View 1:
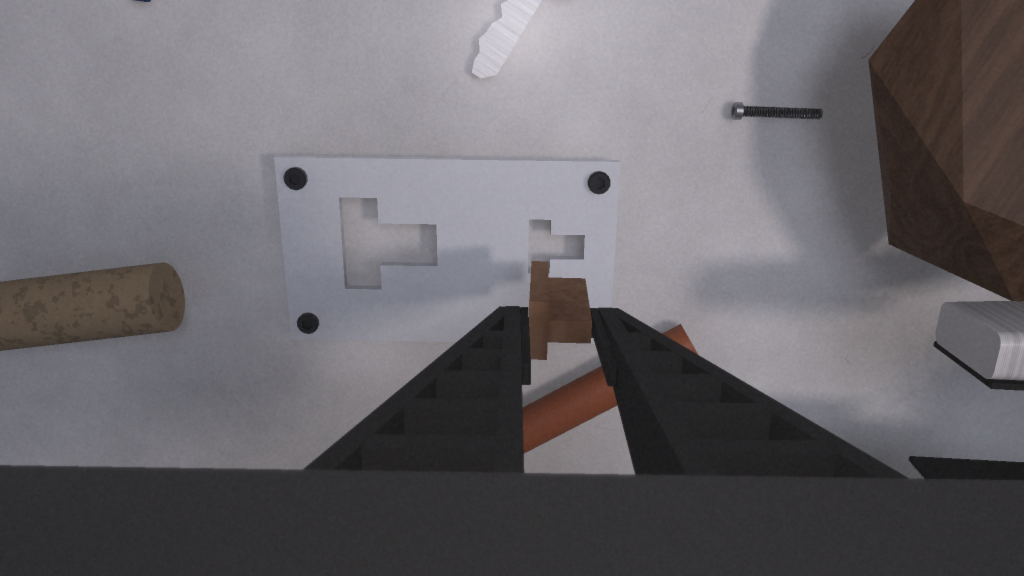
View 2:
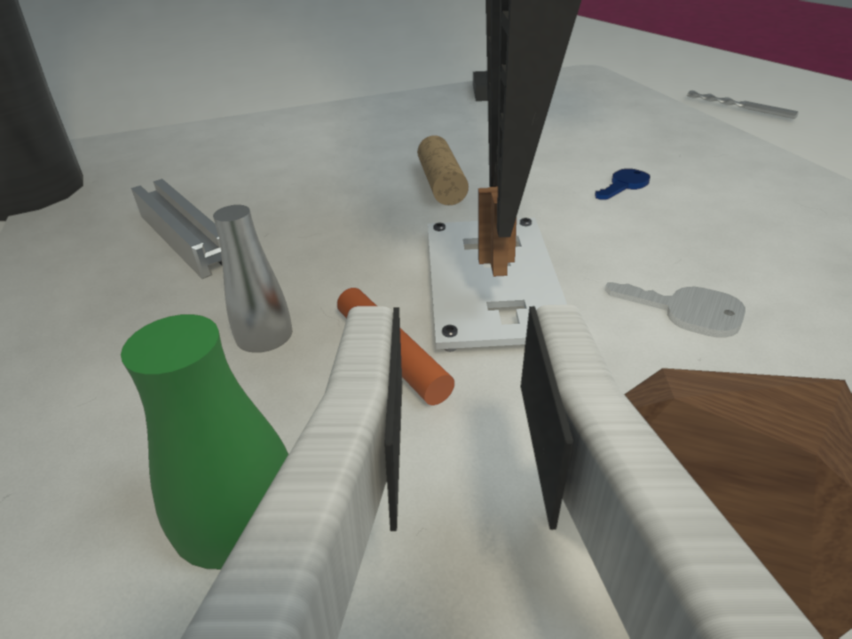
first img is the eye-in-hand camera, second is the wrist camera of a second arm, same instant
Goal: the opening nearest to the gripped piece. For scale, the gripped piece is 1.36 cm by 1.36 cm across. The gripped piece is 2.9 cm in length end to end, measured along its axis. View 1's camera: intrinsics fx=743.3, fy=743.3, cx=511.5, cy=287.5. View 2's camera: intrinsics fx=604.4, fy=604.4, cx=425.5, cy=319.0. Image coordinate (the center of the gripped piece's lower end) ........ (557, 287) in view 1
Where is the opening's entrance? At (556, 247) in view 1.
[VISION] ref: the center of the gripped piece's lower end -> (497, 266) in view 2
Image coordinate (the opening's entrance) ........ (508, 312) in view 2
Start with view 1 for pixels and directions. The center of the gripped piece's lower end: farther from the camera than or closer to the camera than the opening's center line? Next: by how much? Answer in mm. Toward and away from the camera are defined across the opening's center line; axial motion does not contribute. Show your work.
View 1: tip at (557, 287), opening at (556, 247)
View 2: tip at (497, 266), opening at (508, 312)
Let g be the gap along the axis, d the offset away from view 1's camera, and s the offset to the right in view 1
s ≈ -1.3 mm
In view 1 it looks 10.0 mm out along the axis: 0.29 g + 0.96 d + 0.01 s = 10.0
In view 2 it looks 16.6 mm out along the axis: 0.8 g - 0.2 d - 0.56 s = 16.6
Solving: g = 20.9 mm, d = 4.1 mm
=> Farther, 4.1 mm
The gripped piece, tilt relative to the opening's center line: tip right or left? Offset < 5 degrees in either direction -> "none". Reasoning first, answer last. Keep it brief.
Tip at (557, 287)
20 mm back along its center line: (559, 316)
If it were straight, that would be at (562, 316)
The difference has a component of 3.1 px left
At about 4.42 px/mm, that's 3.1 / 4.42 = 0.7 mm
Its tail end leans asin(0.7 / 20) = 2° that way, so its tip points right
=> none
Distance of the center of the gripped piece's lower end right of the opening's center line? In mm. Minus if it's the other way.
-1.3
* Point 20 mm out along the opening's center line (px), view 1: (560, 269)
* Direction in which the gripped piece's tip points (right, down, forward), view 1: [0.04, -0.33, 0.94]
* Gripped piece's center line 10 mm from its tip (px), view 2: (498, 243)
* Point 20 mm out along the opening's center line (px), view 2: (509, 268)
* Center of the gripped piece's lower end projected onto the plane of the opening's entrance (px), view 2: (496, 312)
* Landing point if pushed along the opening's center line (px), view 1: (554, 262)
